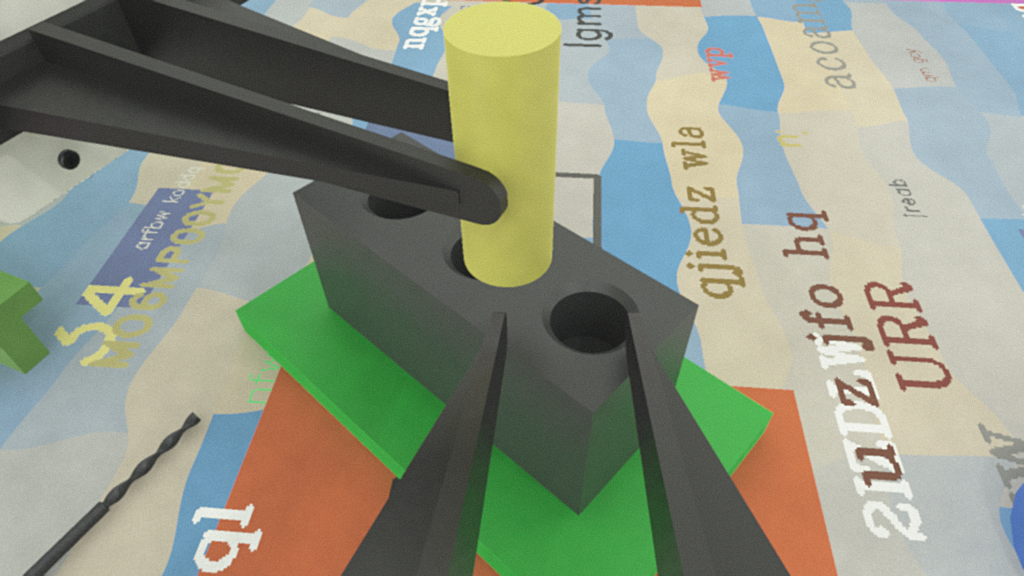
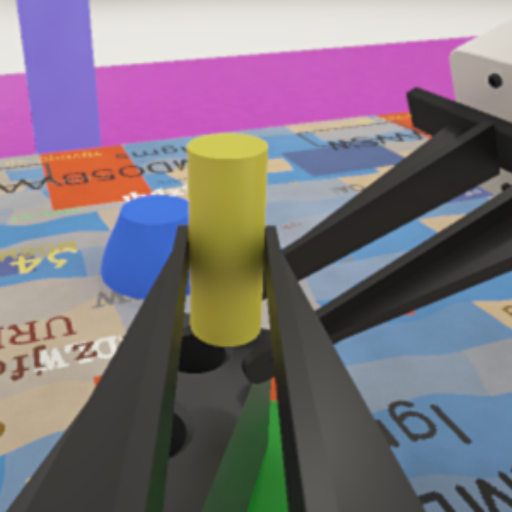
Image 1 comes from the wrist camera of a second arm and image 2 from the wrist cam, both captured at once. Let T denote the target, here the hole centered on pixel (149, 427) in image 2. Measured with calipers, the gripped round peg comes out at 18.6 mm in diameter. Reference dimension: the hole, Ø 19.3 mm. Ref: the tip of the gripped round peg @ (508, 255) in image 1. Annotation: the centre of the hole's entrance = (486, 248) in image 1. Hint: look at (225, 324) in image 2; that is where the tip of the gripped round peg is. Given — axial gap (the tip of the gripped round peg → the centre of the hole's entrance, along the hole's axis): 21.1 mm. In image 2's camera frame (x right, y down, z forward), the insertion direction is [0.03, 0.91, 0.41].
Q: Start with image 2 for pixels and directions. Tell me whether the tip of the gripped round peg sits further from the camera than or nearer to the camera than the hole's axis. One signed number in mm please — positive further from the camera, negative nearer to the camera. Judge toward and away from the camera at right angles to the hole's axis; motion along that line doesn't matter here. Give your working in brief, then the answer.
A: Image 2: lower end at (225, 324), hole at (149, 427)
Image 1: lower end at (508, 255), hole at (486, 248)
Let g be the gap along the axis, d the offset away from image 2's camera, and s the offset to the right in image 2
s ≈ 20.7 mm
In image 2 it looks 23.8 mm out along the axis: 0.71 g + 0.7 d - 0.06 s = 23.8
In image 1 it looks -1.6 mm out along the axis: 0.73 g - 0.29 d - 0.62 s = -1.6
Solving: g = 21.1 mm, d = 14.4 mm
So: 14.4
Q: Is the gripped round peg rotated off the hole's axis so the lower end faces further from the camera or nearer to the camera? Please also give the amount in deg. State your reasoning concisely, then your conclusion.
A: If it were straight, the gripped round peg would be seen about 54° from end-on
It's seen about 54° from end-on
Its top leans 54 - 54 = 0°
So: 0°
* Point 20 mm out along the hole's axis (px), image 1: (483, 187)
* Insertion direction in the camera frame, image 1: [0.01, 0.68, 0.73]
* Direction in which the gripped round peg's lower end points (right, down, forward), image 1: [0.01, 0.68, 0.73]
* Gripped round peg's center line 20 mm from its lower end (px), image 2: (226, 258)
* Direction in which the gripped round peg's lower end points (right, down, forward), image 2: [0.02, 0.91, 0.41]
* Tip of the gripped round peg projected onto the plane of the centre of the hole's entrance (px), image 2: (225, 387)
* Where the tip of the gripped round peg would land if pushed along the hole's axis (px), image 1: (509, 319)
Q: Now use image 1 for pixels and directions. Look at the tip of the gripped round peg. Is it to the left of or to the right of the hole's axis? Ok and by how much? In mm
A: 4.9 mm right
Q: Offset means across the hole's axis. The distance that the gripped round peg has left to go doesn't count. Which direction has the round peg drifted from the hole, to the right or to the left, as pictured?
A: It has drifted to the right.
